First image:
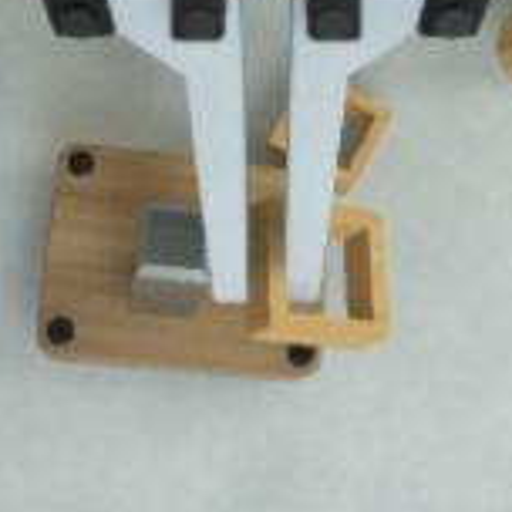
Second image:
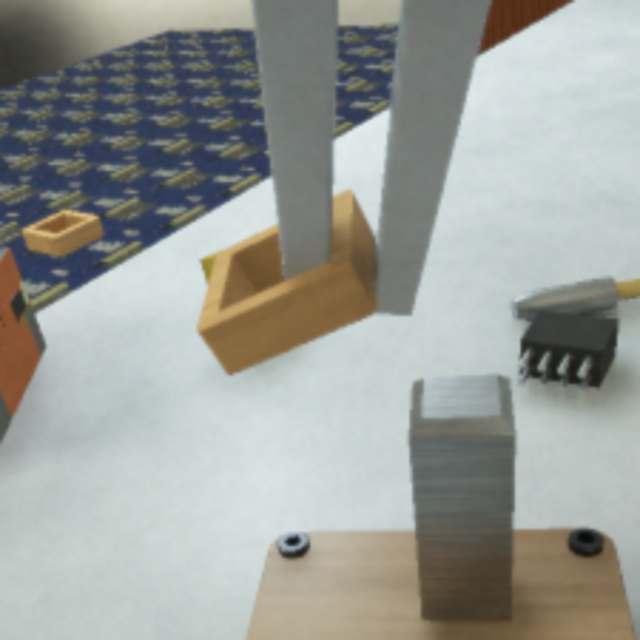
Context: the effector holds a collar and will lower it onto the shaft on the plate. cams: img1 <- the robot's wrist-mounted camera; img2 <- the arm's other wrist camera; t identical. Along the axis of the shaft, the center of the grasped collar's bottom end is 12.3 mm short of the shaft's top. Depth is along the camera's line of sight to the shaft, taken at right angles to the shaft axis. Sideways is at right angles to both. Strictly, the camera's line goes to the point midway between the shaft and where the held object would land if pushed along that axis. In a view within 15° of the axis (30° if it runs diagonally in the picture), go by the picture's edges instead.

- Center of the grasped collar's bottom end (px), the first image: x=304, y=280
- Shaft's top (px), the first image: x=176, y=239
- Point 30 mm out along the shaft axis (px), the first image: x=190, y=193
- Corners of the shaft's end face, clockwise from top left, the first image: x=150, y=209, x=207, y=215, x=203, y=270, x=145, y=264
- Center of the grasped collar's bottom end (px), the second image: x=303, y=303
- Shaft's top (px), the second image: x=460, y=395
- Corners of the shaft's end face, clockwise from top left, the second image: x=423, y=377, x=497, y=374, x=501, y=415, x=421, y=418
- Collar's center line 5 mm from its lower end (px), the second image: x=288, y=276
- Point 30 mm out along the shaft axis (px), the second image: x=455, y=192
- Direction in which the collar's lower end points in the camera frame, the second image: [0.46, 0.66, 0.59]
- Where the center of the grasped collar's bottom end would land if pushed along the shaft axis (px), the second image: x=314, y=373
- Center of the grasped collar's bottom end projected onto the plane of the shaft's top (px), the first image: x=291, y=293
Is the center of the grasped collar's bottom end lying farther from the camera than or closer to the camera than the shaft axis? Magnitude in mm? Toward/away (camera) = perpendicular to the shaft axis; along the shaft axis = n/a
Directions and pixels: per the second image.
Farther, 10.8 mm
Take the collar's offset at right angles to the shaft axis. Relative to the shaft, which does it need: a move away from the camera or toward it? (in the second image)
toward
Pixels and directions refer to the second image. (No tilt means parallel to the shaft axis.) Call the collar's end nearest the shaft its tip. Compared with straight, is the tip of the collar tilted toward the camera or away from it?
The tip is tilted 3° away from the camera.
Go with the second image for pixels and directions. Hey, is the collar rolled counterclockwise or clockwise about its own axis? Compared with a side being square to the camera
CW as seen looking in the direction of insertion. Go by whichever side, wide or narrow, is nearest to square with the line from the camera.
Clockwise
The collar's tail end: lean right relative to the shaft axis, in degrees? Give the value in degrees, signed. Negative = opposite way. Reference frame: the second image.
-20
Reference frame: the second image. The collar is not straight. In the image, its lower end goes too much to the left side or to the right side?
right
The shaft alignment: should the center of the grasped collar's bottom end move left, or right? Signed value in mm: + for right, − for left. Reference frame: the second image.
21.9
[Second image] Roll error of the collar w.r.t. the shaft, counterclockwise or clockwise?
Counterclockwise
